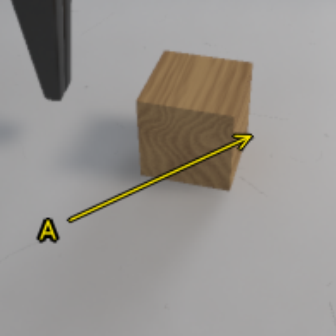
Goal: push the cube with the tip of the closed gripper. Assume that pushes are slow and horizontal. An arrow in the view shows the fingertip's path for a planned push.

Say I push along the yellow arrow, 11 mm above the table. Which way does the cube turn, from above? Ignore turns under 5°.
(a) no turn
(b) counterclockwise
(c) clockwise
b
